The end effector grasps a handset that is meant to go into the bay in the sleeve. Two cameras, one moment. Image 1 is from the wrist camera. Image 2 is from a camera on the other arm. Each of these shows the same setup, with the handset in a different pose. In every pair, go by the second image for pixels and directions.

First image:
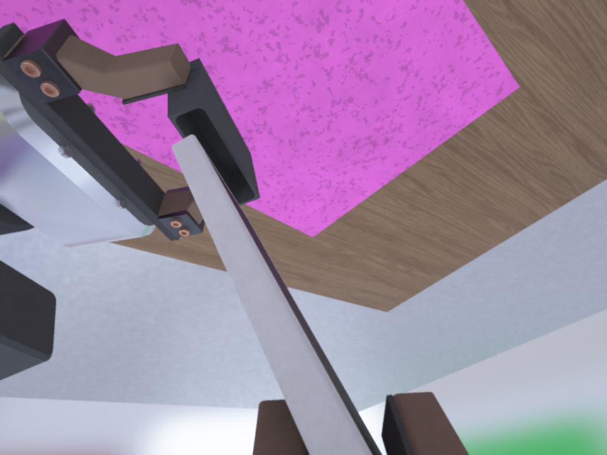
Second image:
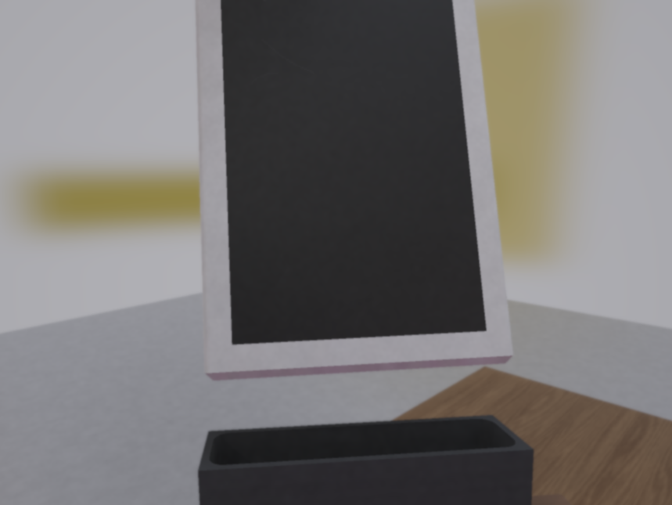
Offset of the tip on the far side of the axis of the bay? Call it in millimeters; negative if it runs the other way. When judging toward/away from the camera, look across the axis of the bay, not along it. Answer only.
-3.3
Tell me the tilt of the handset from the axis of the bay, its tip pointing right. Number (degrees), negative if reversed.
4
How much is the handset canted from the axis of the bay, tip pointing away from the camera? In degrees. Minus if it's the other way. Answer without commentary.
-14
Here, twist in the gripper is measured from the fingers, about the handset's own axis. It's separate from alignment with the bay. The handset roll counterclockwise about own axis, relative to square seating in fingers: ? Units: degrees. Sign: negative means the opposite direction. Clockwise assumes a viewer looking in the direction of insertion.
20
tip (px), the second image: [359, 370]
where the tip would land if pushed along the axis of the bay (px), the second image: [359, 448]

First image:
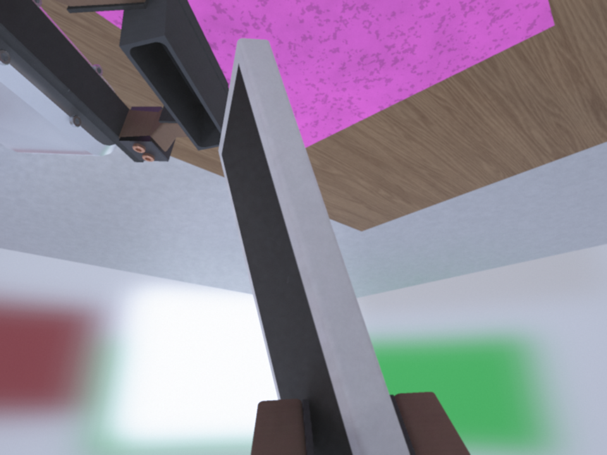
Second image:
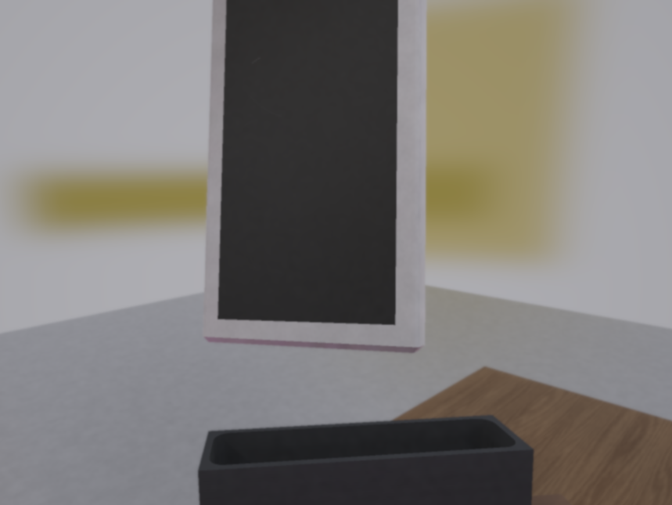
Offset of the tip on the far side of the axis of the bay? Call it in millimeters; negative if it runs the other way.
19.9
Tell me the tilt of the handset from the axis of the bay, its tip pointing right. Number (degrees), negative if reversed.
-2
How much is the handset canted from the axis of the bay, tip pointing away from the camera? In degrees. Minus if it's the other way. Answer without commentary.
-10
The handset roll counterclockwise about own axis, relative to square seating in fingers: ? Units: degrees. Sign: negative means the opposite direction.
-14
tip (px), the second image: [307, 345]
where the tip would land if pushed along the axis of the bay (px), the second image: [308, 395]
